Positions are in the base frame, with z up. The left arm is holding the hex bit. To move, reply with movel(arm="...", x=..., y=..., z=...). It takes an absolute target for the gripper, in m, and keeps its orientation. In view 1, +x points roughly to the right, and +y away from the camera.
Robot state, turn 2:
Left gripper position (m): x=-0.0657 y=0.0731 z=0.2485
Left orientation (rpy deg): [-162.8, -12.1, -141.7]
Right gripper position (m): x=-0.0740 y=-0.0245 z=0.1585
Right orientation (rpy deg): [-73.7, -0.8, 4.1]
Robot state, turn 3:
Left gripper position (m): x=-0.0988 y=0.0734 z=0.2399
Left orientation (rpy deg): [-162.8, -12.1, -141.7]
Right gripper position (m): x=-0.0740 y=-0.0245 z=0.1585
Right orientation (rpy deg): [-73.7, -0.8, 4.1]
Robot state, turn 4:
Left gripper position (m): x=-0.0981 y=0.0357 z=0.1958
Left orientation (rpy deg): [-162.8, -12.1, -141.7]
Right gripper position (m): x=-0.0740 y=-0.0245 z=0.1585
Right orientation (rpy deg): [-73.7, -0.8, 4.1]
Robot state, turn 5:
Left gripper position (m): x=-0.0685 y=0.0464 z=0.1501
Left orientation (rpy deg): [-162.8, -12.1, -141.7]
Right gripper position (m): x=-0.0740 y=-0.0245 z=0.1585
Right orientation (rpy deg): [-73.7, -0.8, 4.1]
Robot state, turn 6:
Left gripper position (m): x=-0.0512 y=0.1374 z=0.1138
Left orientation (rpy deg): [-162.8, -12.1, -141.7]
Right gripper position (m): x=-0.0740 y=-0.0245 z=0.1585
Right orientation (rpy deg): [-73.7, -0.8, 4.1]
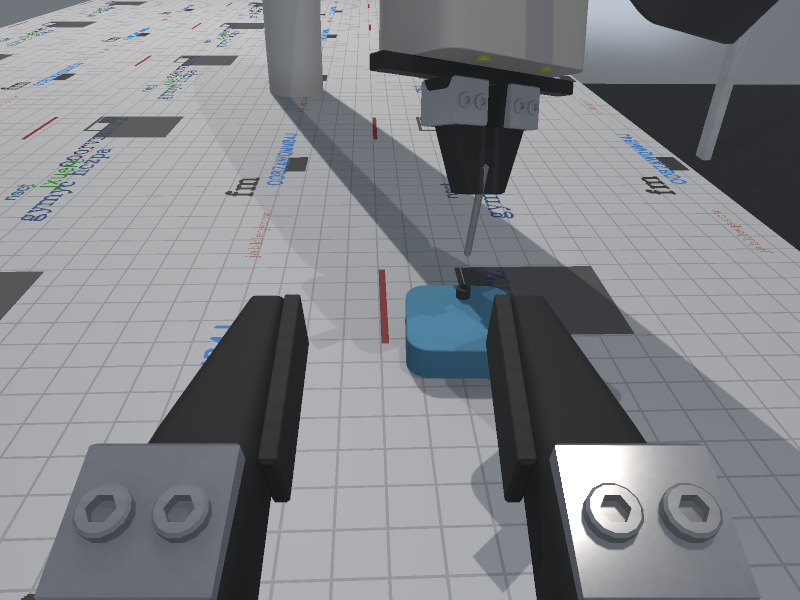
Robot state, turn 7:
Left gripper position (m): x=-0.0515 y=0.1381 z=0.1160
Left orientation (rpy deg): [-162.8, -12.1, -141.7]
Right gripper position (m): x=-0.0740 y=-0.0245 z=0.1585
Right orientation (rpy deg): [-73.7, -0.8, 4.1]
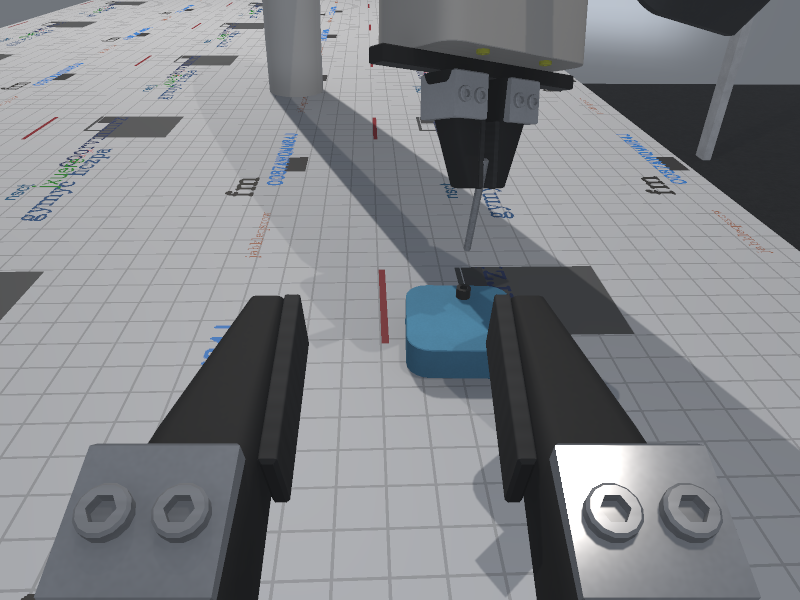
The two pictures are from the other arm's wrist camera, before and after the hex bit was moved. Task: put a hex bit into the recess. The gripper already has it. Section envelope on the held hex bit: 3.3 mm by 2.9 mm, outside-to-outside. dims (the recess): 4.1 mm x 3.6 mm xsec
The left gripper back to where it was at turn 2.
movel(arm="left", x=-0.0657, y=0.0731, z=0.2485)
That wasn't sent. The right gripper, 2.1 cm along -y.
movel(arm="right", x=-0.0740, y=-0.0455, z=0.1585)
